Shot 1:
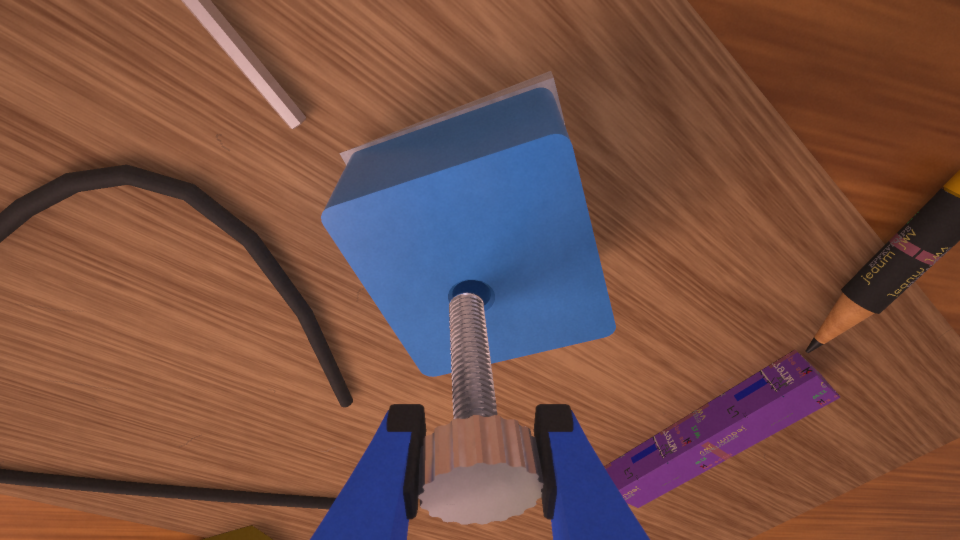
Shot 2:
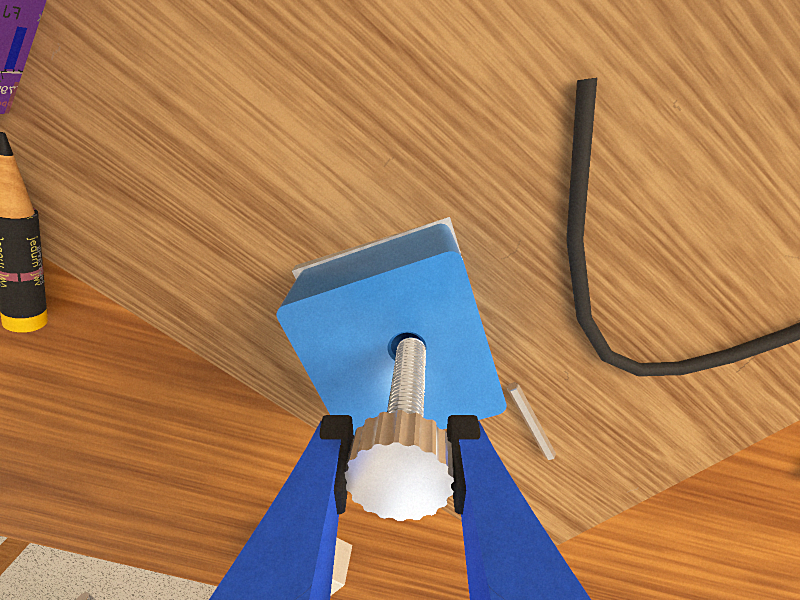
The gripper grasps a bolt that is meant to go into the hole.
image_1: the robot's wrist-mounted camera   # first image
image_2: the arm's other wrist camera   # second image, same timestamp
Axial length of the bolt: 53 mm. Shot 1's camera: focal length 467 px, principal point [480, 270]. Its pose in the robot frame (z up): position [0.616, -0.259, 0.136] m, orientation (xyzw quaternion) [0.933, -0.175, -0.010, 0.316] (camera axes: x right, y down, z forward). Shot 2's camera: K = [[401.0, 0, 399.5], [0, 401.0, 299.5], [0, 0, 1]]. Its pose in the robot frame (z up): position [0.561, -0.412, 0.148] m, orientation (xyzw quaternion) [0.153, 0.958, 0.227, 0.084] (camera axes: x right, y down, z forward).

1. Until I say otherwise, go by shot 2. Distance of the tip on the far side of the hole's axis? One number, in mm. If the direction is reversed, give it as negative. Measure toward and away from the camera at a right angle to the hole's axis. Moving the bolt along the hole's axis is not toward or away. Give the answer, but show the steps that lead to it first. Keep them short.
Shot 2: tip at [411, 349], hole at [406, 348]
Shot 1: tip at [466, 305], hole at [471, 297]
Let g be the gap along the axis, d the offset away from shot 2's camera, and s the offset to the right in shot 2
s ≈ 1.5 mm
In shot 2 it looks 0.5 mm out along the axis: 0.54 g + 0.84 d - 0.01 s = 0.5
In shot 1 it looks 2.1 mm out along the axis: 0.67 g - 0.74 d + 0.05 s = 2.1
Solving: g = 2.2 mm, d = -0.8 mm
Answer: -0.8
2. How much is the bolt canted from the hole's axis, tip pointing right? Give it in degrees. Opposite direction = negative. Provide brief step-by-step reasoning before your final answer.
Tip at [411, 349]
50 mm back along its center line: [399, 470]
If it were straight, that would be at [417, 471]
The difference has a component of 17.7 px left
At about 4.48 px/mm, that's 17.7 / 4.48 = 4.0 mm
Its rear end leans asin(4.0 / 50) = 5° that way, so its tip points right
Answer: 5
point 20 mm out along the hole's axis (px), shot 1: [470, 351]
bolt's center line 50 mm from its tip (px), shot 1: [480, 478]
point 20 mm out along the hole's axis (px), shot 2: [408, 384]
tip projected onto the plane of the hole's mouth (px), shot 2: [411, 346]
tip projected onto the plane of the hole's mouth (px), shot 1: [466, 299]
